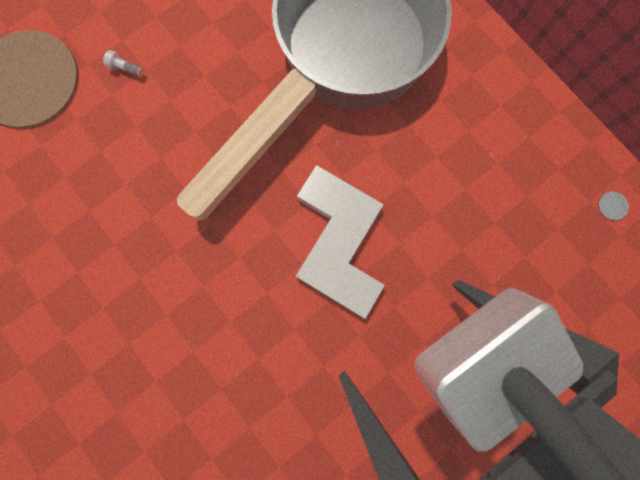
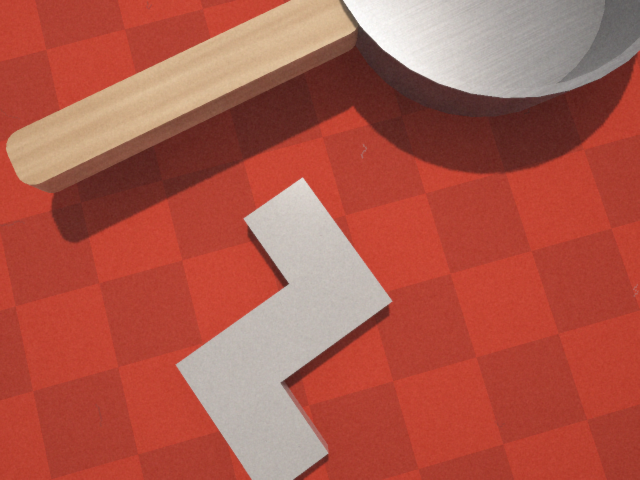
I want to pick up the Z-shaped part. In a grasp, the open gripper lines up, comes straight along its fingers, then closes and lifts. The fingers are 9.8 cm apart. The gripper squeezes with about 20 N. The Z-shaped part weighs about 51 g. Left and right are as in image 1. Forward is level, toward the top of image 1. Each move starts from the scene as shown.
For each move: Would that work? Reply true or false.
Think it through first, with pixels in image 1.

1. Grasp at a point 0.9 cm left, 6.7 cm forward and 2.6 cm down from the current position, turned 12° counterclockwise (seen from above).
Open fingertips: (340, 286) and (418, 194)
Their height above the table: 0.8 cm
Way in: a finger hits the Z-shaped part at (348, 293).
Answer: false

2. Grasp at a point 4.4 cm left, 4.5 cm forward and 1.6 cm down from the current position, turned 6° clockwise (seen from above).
Open fingertips: (280, 299) and (390, 233)
Their height above the table: 1.8 cm
Way in: clear.
Between the pads: nothing. They close 0.4 cm to the side of it.
Answer: false
